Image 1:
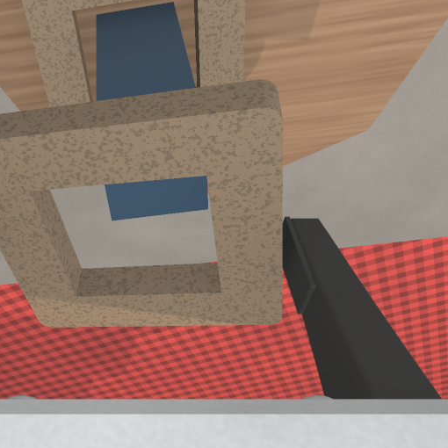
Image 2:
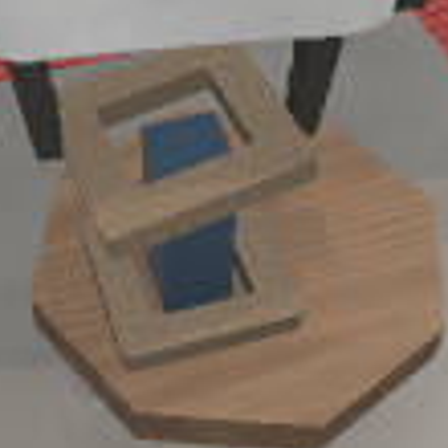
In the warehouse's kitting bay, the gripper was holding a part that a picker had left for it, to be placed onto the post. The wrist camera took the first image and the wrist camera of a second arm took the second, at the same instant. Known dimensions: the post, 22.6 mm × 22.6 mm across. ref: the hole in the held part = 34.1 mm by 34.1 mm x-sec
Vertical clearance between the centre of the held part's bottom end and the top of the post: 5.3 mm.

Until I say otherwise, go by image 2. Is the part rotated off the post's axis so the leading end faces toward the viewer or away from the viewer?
Away
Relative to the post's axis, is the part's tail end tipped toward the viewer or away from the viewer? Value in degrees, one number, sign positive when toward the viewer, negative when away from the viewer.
3
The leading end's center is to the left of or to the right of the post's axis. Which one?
Left
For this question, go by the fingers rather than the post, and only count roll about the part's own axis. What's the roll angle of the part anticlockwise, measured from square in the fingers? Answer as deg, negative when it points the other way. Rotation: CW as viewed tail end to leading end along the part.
14
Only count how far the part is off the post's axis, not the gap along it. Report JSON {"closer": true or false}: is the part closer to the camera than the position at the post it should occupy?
{"closer": true}
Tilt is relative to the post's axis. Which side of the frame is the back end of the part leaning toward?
Left
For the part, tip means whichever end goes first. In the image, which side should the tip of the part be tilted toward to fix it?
Left
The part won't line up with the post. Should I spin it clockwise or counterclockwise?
Spin it 4° clockwise.
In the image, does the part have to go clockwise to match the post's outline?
Yes.
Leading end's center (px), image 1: [135, 215]
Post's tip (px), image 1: [155, 178]
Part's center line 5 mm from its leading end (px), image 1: [133, 232]
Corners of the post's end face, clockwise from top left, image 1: [96, 143], [206, 128], [208, 209], [111, 220]
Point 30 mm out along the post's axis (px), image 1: [168, 285]
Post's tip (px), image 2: [189, 143]
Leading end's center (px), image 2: [176, 146]
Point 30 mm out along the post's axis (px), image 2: [189, 62]
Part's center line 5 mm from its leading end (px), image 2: [174, 134]
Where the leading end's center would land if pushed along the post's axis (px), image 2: [176, 160]
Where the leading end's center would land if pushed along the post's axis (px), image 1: [134, 199]
